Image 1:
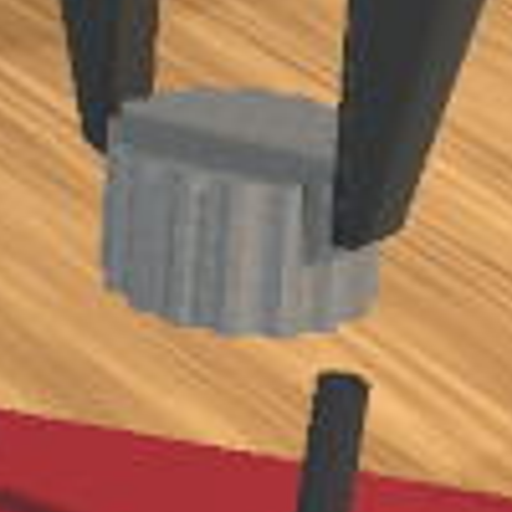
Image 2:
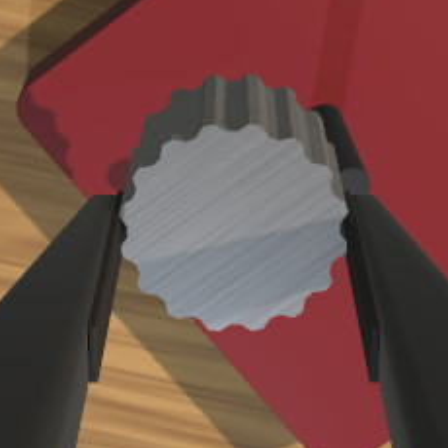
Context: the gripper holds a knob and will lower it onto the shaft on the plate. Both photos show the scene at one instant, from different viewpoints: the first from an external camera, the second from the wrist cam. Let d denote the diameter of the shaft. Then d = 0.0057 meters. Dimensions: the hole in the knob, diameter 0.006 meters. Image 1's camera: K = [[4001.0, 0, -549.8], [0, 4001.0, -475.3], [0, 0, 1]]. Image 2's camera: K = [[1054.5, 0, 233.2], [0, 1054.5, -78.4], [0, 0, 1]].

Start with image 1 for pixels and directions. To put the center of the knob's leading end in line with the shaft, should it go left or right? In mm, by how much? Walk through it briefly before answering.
Leading end at (237, 282), shaft at (343, 381)
Gap along the axis ≈ 3.1 mm
Pushed straight on, it lands at (233, 307)
Its miss has a component of 119.7 px left
Scale that way ≈ 9.48 px/mm
Offset = 119.7 / 9.48 = 12.6 mm
Answer: right, 12.6 mm
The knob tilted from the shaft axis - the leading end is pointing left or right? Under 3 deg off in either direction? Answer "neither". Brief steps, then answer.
Leading end at (237, 282)
10 mm back along its center line: (243, 197)
If it were straight, that would be at (250, 198)
The difference has a component of 7.0 px left
At about 9.34 px/mm, that's 7.0 / 9.34 = 0.7 mm
Its rear end leans asin(0.7 / 10) = 4° that way, so its leading end points right
Answer: right
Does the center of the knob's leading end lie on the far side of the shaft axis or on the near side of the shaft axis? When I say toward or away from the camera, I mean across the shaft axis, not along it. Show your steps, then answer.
Image 1: leading end at (237, 282), shaft at (343, 381)
Image 2: leading end at (233, 169), shaft at (352, 185)
Let g be the gap along the axis, d the offset away from image 1's camera, and s the offset to the right in image 1
s ≈ -12.6 mm
In image 1 it looks 8.4 mm out along the axis: 0.91 g + 0.41 d + 0.01 s = 8.4
In image 2 it looks -8.2 mm out along the axis: 0.45 g - 0.87 d - 0.2 s = -8.2
Solving: g = 3.1 mm, d = 13.9 mm
Answer: far side
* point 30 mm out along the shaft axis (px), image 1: (385, 120)
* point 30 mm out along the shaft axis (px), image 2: (393, 289)
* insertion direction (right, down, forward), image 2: [-0.06, -0.18, 0.98]
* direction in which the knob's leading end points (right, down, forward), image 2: [0.00, -0.23, 0.97]
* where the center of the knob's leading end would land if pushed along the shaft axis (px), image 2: (232, 161)
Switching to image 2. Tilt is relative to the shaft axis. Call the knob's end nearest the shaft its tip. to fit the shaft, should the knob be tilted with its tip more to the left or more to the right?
left
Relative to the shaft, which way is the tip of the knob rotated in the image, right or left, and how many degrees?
Right, 4 degrees
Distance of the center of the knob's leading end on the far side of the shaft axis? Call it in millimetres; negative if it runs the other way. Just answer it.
-9.0
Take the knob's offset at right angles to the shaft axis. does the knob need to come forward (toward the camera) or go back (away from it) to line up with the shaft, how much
back, 9.0 mm
